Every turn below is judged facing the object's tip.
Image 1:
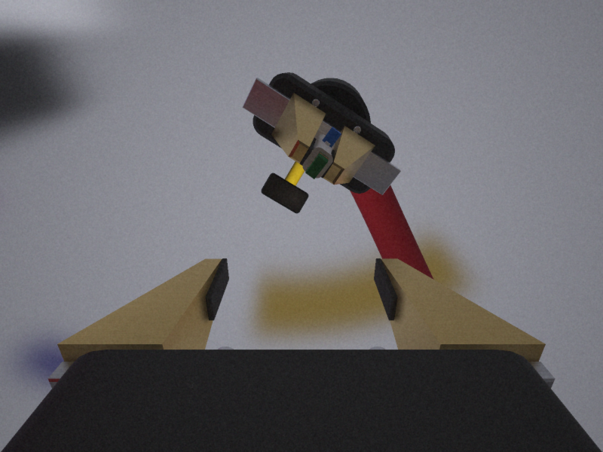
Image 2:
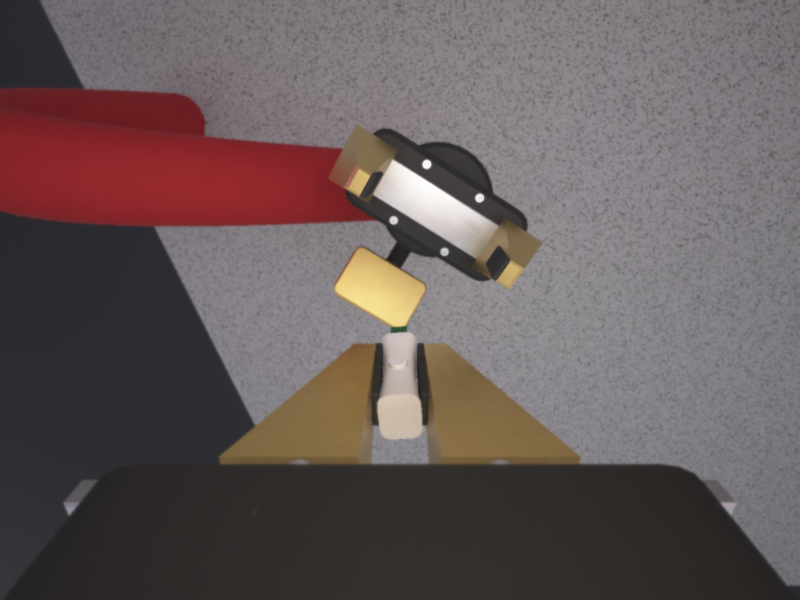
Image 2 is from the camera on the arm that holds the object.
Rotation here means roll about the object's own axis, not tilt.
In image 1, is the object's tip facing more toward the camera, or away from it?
toward
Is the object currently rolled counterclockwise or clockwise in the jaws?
clockwise
